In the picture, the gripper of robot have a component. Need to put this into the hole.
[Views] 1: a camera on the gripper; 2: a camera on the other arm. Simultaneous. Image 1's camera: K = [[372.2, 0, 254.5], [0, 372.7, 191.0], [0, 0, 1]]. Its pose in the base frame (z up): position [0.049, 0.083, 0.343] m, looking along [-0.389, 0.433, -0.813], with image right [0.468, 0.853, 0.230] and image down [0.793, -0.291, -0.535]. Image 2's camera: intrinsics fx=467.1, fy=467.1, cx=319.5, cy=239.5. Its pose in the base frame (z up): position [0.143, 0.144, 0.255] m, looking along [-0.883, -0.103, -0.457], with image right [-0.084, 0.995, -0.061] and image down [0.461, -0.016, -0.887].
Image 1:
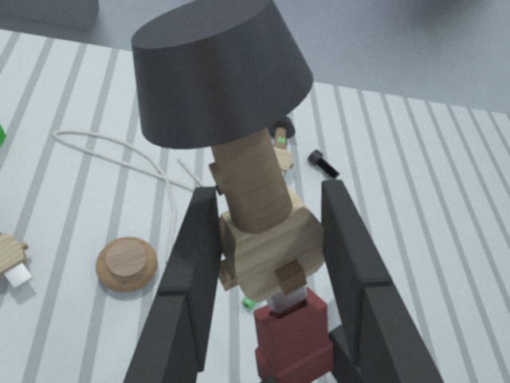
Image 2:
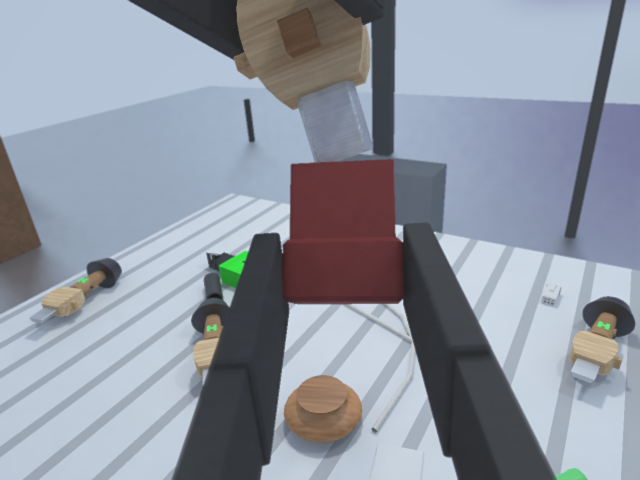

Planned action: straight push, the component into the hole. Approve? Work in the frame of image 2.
Not yet. Swing the component's rear end 16° right and 11° farther from the camera, pivoting on its leading end. Turn it 7° counterclockwise, as seen from its rear end. Then guide it straight in.
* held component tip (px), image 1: [289, 301]
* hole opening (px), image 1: [290, 308]
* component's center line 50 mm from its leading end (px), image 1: [258, 199]
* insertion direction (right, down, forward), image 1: [0.10, 0.91, 0.41]
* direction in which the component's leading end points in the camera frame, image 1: [0.23, 0.72, 0.66]
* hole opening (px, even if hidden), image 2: [343, 170]
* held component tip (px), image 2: [343, 157]
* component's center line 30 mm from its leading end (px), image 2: [307, 37]
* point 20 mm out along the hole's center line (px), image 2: [343, 92]
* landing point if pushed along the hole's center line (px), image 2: [343, 170]
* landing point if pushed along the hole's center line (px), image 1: [290, 308]
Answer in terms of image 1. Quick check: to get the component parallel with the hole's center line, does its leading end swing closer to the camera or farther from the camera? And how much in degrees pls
closer, 18°
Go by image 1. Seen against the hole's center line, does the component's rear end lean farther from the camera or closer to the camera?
closer
